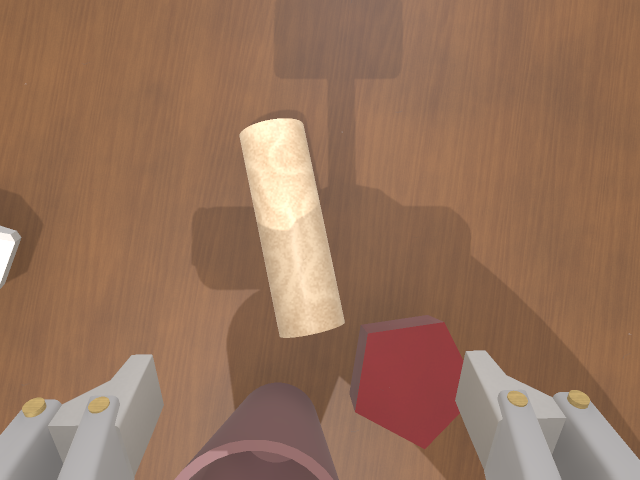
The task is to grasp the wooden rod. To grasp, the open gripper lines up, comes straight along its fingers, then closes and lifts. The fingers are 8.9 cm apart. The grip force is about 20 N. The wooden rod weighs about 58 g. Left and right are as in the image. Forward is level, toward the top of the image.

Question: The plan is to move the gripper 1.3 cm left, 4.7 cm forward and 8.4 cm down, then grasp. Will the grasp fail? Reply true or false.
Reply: false
